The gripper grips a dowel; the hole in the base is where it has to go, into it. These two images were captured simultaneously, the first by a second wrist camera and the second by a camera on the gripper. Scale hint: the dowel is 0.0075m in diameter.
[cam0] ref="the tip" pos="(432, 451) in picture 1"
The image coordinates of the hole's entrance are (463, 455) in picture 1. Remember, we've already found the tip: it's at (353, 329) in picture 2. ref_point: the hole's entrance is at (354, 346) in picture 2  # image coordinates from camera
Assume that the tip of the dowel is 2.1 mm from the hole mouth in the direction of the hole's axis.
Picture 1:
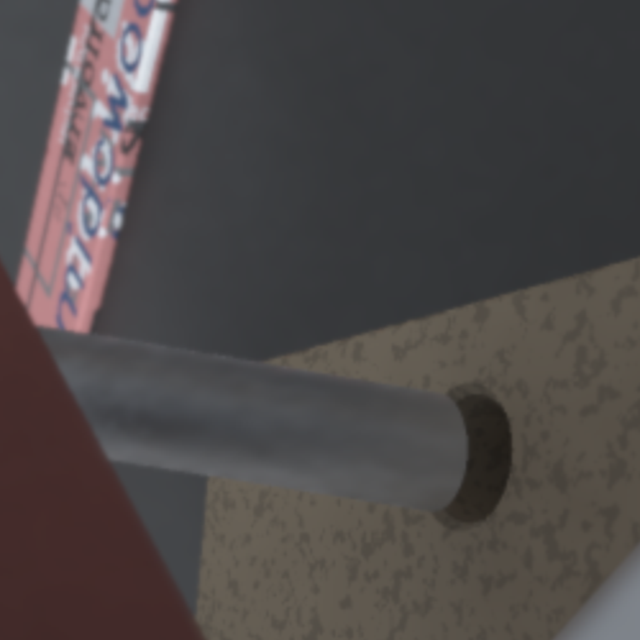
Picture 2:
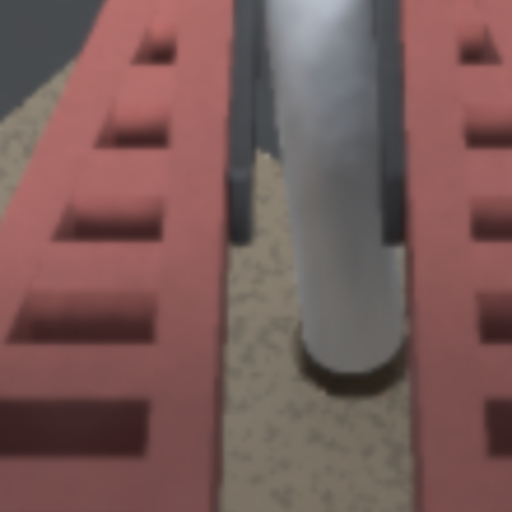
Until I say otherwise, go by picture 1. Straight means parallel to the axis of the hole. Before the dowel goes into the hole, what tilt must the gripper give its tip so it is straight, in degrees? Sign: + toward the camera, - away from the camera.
-3°
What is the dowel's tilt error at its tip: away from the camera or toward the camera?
The tip is off by 3° toward the camera.
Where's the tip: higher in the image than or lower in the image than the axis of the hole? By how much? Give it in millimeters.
0 mm
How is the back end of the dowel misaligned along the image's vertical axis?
Tilted down
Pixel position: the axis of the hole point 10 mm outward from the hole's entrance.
(319, 423)
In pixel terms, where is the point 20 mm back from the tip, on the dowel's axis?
(132, 401)
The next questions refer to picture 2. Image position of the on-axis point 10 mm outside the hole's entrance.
(355, 259)
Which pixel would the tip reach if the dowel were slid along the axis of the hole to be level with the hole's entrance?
(352, 347)
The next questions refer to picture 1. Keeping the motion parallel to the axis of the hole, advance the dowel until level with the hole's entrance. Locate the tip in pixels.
(462, 458)
